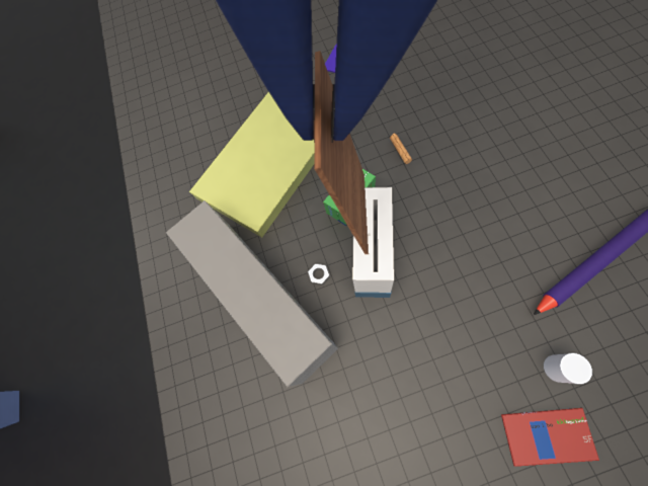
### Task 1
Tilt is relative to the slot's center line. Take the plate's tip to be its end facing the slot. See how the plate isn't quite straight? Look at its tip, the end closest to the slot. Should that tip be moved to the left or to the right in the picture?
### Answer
Left
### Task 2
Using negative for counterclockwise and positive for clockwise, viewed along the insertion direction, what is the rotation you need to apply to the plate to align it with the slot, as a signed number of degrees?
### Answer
+3°
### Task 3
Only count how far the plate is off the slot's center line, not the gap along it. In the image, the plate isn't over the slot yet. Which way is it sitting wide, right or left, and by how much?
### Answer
Left, 7.2 mm
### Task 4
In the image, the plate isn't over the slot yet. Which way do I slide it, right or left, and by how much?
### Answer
Right, 7.2 mm
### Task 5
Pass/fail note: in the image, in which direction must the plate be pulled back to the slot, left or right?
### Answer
Right
